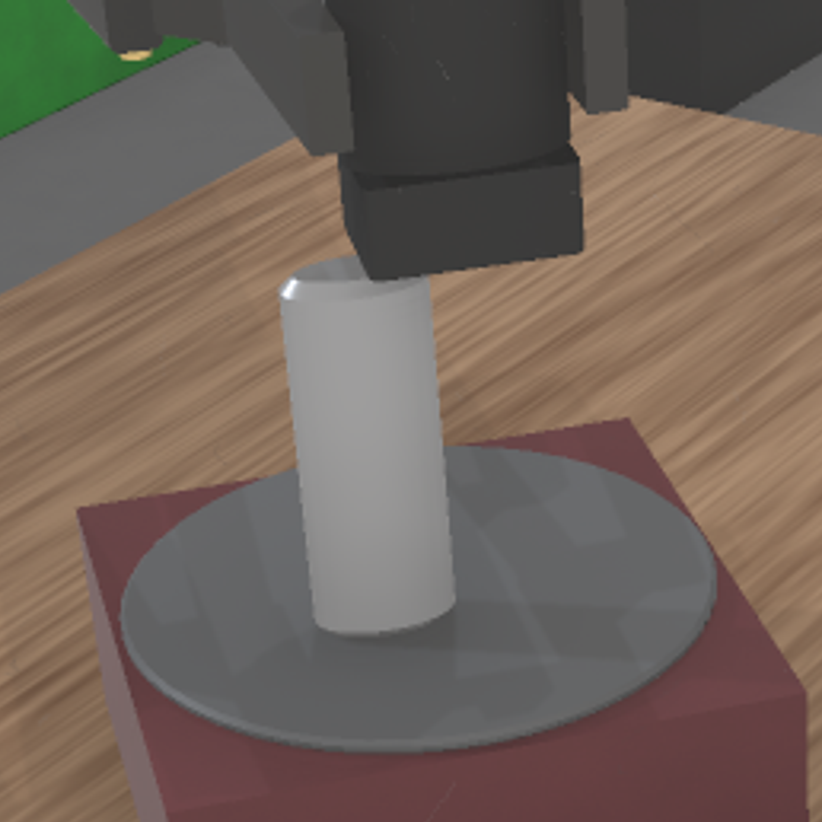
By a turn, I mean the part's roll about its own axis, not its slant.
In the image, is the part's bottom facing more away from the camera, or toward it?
Away
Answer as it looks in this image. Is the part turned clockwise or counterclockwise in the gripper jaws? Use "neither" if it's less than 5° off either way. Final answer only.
neither
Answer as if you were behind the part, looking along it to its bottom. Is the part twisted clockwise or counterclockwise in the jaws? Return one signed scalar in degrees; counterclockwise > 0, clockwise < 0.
-3
